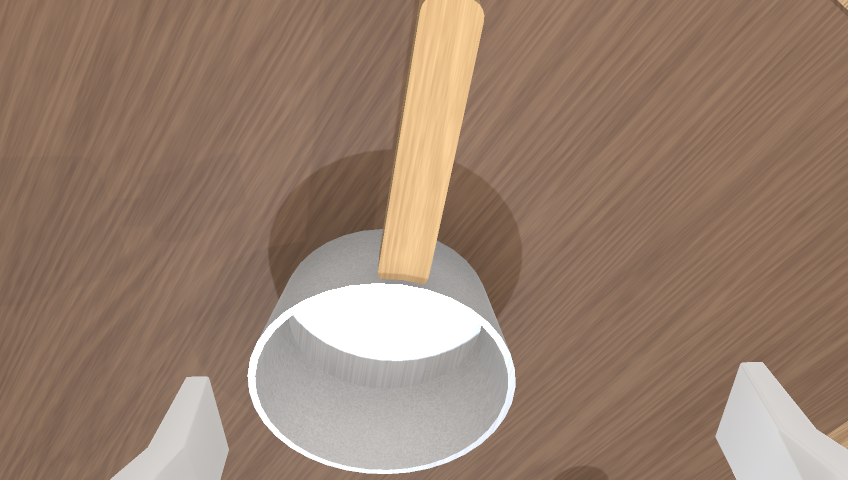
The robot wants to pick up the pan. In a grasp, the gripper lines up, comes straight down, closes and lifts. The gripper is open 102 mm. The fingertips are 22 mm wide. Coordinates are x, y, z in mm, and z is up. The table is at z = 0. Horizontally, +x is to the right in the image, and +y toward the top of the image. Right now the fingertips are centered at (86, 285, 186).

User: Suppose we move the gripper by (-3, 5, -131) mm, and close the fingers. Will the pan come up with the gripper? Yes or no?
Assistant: No
